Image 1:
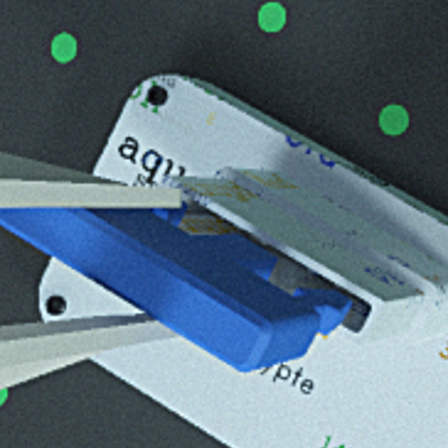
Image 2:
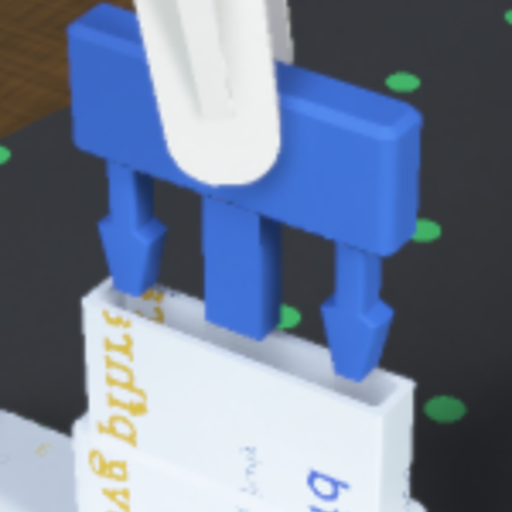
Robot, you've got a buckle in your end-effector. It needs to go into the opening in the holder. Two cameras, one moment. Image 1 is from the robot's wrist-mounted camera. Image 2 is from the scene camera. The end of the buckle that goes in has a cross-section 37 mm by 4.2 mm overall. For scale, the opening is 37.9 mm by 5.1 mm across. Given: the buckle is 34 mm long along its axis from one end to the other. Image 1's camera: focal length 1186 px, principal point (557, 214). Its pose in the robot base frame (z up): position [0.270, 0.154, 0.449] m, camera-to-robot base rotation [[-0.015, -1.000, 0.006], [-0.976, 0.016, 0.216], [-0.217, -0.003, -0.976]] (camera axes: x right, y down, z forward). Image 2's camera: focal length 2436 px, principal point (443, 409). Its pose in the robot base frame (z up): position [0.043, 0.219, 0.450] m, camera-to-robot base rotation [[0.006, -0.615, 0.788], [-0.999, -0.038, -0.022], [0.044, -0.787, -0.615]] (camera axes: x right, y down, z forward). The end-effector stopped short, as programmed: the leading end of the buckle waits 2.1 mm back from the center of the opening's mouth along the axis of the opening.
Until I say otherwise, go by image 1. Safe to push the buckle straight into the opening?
Yes. It's lined up and straight, so guide it straight in.

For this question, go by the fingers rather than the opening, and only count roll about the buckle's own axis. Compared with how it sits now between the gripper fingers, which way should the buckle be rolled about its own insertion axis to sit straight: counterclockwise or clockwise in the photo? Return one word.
counterclockwise

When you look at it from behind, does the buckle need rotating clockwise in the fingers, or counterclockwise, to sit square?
counterclockwise
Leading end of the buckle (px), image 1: (253, 258)
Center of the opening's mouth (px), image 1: (261, 258)
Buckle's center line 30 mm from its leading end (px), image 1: (138, 266)
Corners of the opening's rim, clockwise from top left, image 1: (167, 184), (374, 305), (358, 335), (153, 213)
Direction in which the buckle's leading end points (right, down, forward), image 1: [0.22, 0.00, 0.98]
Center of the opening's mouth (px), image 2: (245, 341)
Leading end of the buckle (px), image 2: (243, 325)
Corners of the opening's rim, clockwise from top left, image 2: (95, 299), (121, 277), (401, 384), (377, 408)
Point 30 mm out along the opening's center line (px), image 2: (243, 112)
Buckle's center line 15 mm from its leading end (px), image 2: (242, 214)
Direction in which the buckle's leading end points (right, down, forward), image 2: [-0.04, 0.79, 0.62]
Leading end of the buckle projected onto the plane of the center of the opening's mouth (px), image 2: (243, 340)
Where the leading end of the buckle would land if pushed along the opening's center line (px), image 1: (260, 257)
